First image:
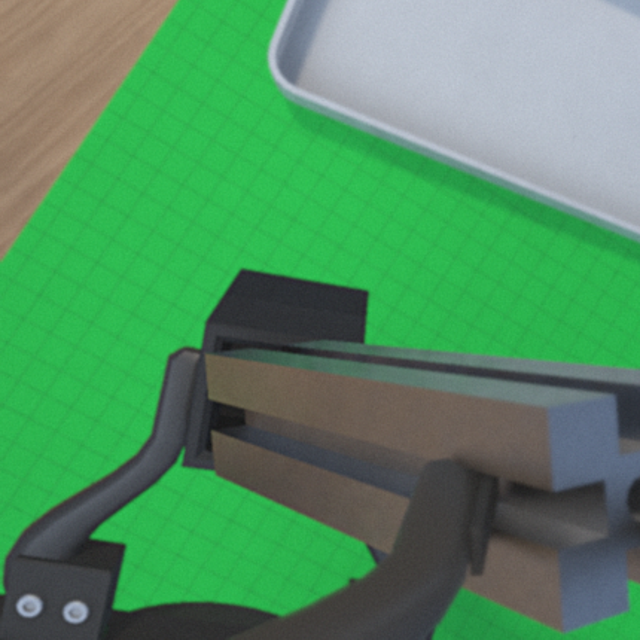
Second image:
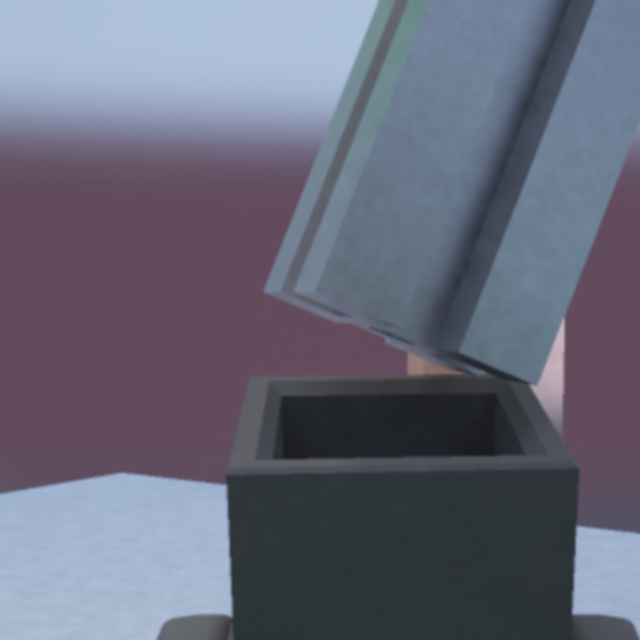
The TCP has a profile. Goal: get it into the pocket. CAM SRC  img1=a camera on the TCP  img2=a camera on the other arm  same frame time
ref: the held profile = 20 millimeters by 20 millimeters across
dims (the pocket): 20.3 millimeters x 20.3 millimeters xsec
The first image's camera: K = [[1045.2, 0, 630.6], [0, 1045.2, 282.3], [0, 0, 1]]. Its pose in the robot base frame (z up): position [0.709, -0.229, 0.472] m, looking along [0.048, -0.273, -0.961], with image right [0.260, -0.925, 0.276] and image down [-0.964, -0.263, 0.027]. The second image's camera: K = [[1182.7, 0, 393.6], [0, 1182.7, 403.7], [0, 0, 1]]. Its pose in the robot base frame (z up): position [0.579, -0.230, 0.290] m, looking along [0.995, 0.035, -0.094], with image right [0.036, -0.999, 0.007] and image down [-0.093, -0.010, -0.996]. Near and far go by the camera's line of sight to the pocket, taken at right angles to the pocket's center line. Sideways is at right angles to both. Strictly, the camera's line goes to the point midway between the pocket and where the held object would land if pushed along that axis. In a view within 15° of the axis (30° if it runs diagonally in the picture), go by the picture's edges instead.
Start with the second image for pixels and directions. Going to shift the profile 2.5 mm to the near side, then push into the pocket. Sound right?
Not yet. Swing the profile's back end 21° left and 18° to the near side, pivoting on its tip. Roll it 12° clockwise, as seen from its back end. Then make that move, and push it straight in.
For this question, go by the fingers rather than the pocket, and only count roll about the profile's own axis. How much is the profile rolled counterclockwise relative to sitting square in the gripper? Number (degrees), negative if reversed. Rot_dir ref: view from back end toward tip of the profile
6
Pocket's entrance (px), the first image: [273, 407]
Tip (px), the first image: [271, 405]
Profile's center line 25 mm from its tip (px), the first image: [328, 419]
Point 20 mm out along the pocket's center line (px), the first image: [259, 448]
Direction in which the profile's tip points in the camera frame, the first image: [-0.62, 0.01, 0.79]
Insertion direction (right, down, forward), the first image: [-0.22, -0.22, 0.95]
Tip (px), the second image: [391, 335]
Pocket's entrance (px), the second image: [394, 414]
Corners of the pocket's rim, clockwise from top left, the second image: [281, 384], [496, 381], [531, 450], [270, 455]
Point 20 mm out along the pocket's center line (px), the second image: [394, 178]
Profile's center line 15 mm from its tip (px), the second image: [454, 175]
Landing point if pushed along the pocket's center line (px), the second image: [392, 406]
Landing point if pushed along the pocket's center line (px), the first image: [275, 393]
